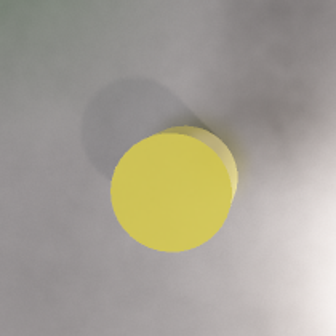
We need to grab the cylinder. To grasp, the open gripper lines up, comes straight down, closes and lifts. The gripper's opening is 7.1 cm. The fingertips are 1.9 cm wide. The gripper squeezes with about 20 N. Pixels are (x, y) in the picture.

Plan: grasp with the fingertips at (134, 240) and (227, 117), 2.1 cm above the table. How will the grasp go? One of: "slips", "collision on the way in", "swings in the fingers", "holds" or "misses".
holds
